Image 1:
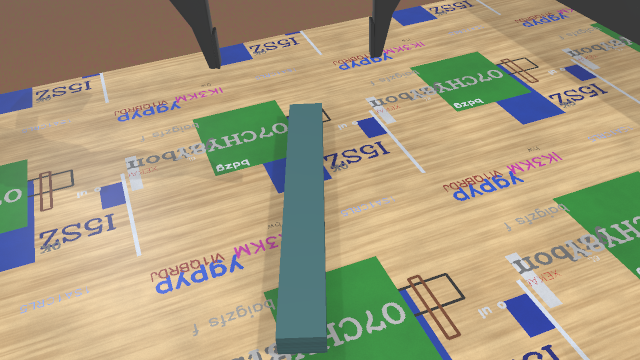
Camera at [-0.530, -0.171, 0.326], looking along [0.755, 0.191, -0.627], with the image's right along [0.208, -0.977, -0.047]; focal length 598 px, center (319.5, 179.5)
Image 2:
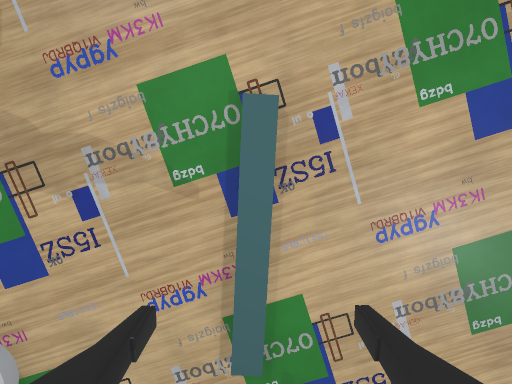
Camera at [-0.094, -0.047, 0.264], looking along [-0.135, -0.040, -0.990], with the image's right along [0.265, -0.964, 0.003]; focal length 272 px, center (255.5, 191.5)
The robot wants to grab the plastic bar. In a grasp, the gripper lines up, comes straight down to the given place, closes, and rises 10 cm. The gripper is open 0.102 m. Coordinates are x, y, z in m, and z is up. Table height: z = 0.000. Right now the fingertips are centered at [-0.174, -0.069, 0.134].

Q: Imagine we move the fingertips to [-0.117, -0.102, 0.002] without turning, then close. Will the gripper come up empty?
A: Yes.

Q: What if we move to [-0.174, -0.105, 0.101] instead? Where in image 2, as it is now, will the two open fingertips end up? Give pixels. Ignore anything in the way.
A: [230, 298] and [389, 298]

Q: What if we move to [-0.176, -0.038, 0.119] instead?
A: [112, 289] and [292, 288]

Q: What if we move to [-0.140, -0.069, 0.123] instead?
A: [177, 247] and [366, 247]

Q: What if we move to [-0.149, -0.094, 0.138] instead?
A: [213, 287] and [421, 287]

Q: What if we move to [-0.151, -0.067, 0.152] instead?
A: [148, 293] and [381, 292]

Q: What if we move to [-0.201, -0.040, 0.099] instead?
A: [122, 310] and [279, 310]

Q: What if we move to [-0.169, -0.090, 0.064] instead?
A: [217, 262] and [349, 262]
